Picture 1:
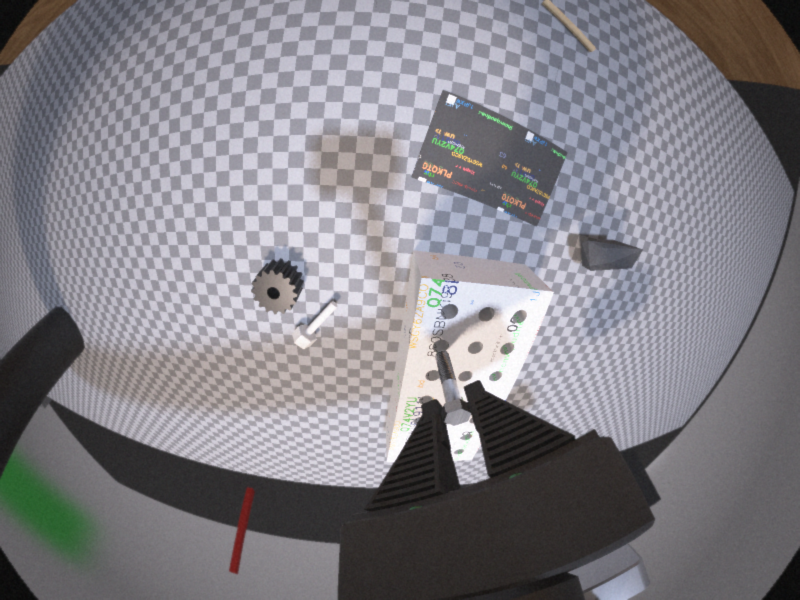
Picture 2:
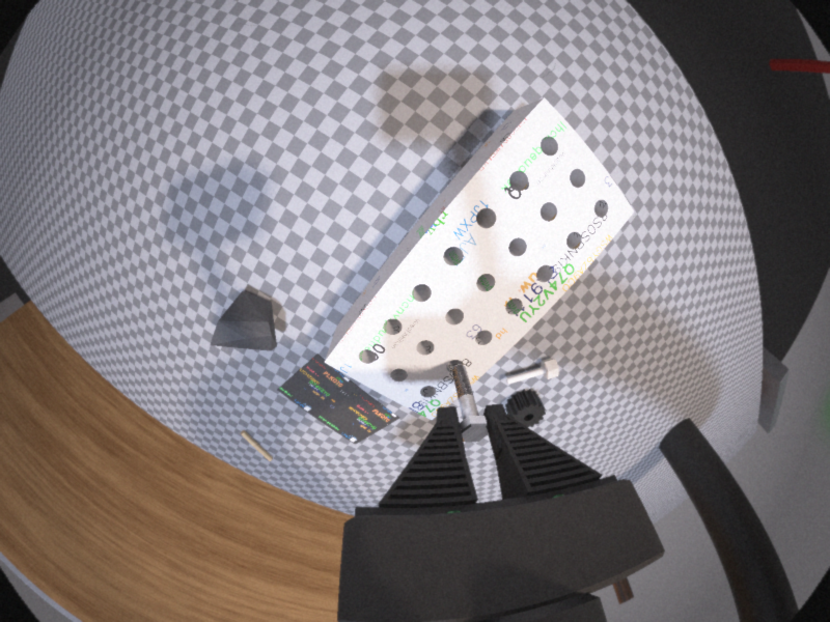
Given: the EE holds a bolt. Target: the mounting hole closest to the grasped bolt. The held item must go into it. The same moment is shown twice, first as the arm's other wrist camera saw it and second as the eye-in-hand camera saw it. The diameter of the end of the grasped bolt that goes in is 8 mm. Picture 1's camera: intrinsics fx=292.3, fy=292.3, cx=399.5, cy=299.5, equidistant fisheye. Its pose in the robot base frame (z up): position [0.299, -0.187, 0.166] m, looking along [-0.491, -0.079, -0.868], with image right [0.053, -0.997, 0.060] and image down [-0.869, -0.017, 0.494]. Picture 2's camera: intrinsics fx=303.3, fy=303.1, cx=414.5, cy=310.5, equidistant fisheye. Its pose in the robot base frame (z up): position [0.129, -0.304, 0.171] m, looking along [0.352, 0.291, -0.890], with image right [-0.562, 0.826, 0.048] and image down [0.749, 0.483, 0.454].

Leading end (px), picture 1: (441, 355)
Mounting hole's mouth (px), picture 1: (440, 346)
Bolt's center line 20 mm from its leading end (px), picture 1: (448, 380)
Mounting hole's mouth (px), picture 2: (454, 366)
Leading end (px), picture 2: (458, 369)
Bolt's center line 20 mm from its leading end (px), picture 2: (465, 395)
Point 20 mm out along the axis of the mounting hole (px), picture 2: (460, 390)
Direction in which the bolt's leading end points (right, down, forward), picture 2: [-0.05, -0.48, 0.88]
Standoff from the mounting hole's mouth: 0.0054 m
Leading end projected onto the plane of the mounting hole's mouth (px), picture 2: (457, 363)
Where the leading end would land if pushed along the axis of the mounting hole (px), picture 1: (440, 349)
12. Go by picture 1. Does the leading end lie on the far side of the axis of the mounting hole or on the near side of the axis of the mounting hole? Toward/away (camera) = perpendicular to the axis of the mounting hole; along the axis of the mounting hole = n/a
Far side
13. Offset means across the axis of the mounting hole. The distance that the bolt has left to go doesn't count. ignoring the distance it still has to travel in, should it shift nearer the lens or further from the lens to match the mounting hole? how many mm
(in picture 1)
nearer the lens, 2.1 mm
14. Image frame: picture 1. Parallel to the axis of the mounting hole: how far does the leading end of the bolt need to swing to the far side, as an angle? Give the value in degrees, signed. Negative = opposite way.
-1
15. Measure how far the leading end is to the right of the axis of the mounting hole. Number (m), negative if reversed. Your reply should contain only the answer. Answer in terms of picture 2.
0.0016
